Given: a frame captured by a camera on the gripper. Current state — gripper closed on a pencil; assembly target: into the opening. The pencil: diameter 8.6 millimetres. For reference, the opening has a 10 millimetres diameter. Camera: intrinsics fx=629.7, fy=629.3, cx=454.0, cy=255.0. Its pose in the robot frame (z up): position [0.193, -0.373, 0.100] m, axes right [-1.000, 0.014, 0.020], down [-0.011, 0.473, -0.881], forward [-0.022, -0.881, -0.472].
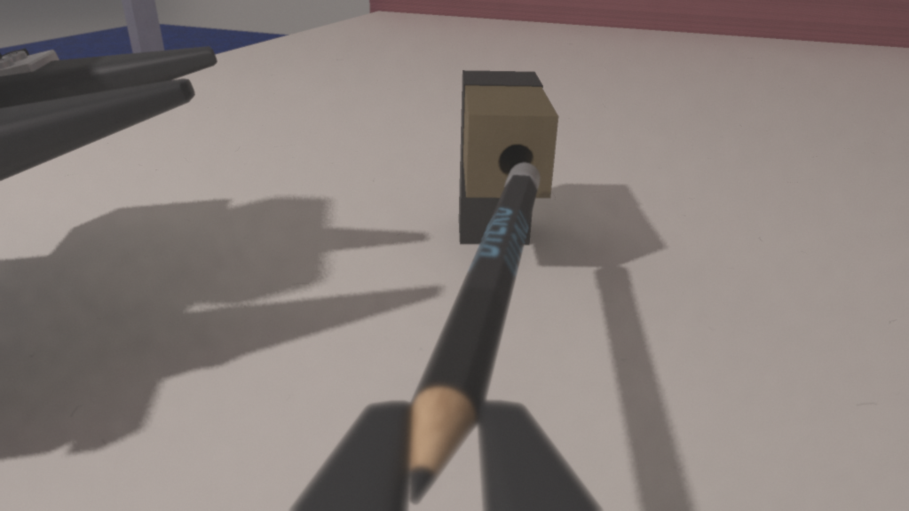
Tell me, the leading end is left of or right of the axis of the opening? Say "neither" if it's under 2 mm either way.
neither
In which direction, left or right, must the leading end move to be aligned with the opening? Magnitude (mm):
Left, 1 mm
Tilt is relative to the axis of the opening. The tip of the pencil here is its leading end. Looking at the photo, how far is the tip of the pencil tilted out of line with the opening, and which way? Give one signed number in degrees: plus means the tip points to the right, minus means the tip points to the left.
9°
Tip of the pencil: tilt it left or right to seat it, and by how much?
Left by 9°
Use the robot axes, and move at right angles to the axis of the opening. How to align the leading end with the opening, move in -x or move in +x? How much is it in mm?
+x, 2 mm
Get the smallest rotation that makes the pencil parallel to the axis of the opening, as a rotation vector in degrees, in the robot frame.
[-6, 0, 12]
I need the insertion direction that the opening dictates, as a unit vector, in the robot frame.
[0.00, -1.00, 0.00]
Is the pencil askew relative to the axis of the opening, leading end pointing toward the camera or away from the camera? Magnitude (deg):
Away, 10°
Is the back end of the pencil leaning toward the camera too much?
Yes
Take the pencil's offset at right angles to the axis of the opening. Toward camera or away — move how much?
3 mm toward the camera.
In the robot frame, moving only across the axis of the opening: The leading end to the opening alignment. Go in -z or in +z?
+z
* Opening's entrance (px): [516, 161]
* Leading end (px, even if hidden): [524, 177]
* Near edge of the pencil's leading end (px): [521, 166]
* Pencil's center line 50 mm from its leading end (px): [504, 237]
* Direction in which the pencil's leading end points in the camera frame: [0.19, -0.36, 0.91]
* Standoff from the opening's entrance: 6 mm
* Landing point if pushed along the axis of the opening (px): [522, 169]
